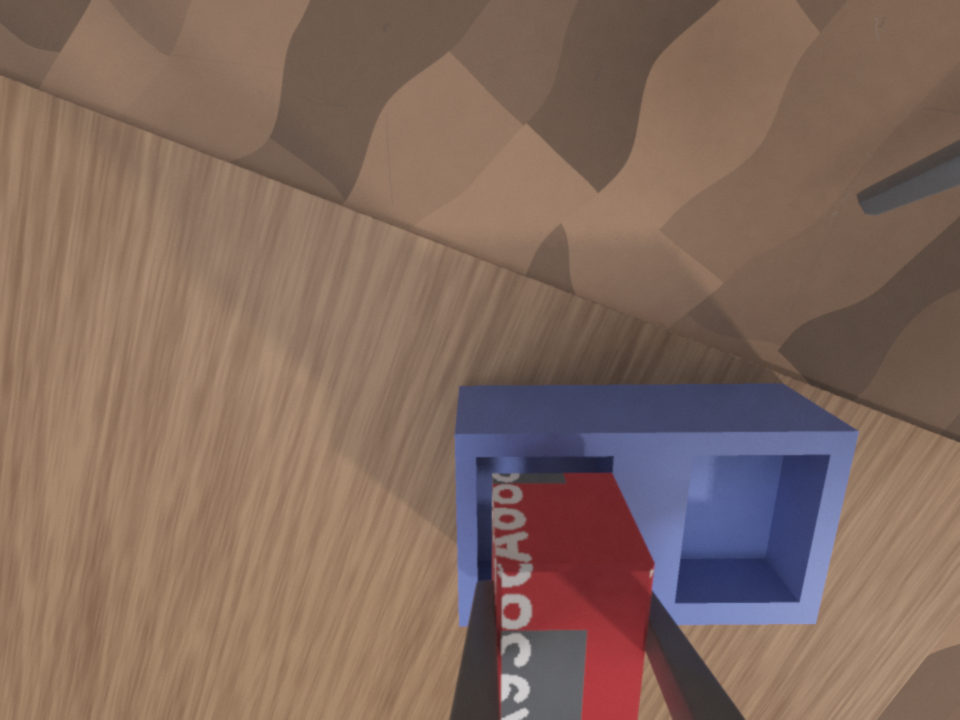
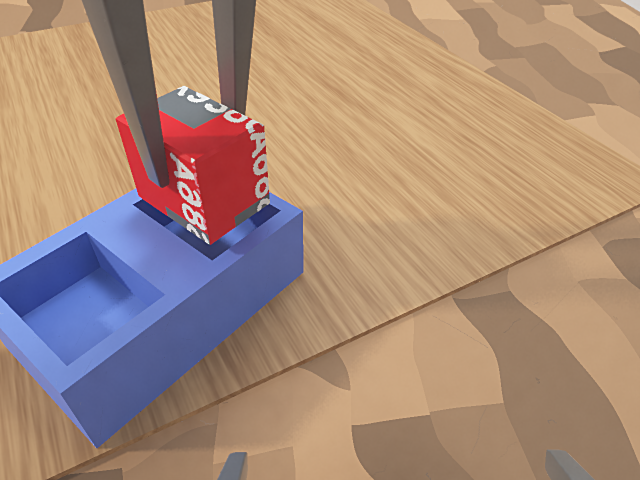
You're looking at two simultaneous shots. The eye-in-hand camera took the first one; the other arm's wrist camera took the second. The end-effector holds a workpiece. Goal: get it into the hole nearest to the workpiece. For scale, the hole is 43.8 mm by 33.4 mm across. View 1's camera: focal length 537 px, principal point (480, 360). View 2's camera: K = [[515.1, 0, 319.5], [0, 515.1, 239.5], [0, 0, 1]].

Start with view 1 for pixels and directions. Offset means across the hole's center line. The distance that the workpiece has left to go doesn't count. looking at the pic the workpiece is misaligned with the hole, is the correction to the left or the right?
to the left

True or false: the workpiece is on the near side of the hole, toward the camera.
True
